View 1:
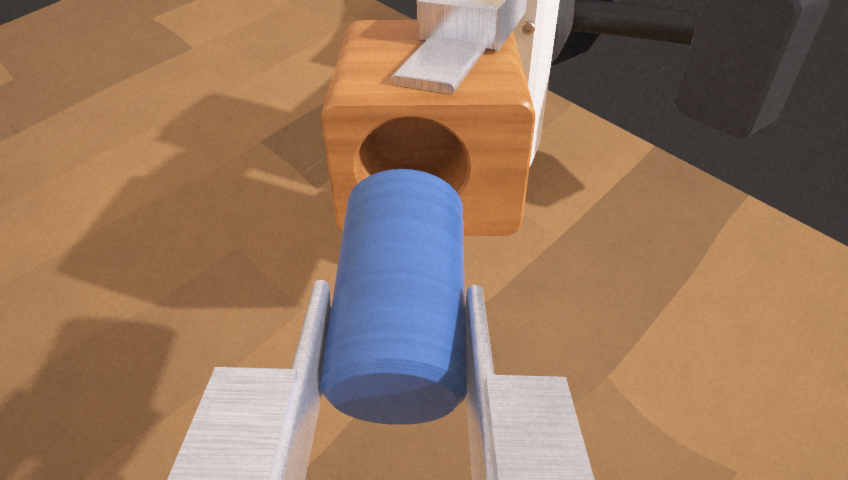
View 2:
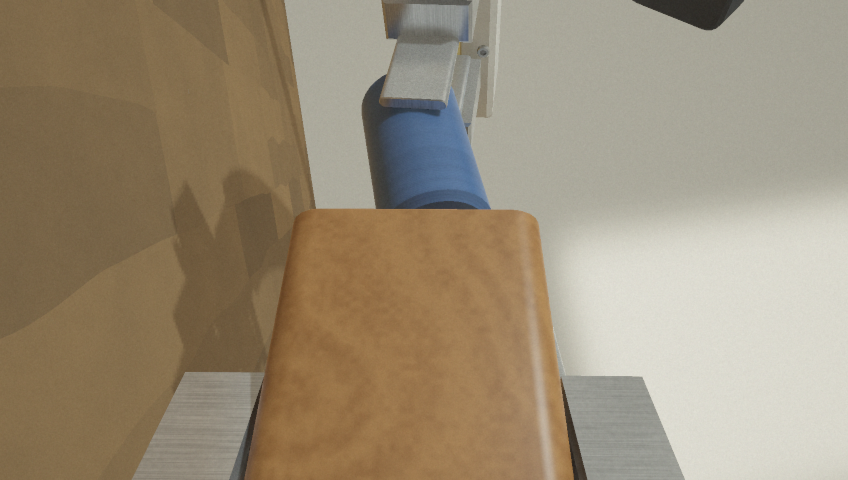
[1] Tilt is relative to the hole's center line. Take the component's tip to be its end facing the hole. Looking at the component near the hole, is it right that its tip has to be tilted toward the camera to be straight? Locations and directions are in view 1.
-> No
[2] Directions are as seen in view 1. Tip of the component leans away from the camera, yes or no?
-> No
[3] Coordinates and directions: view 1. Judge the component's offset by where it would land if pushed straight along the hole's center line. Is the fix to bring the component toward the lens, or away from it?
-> Away from the lens, 2.0 mm.
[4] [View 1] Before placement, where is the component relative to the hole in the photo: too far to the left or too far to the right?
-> It's too far to the left.
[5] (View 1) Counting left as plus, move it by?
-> -1.2 mm
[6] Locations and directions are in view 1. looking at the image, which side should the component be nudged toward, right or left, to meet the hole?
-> right
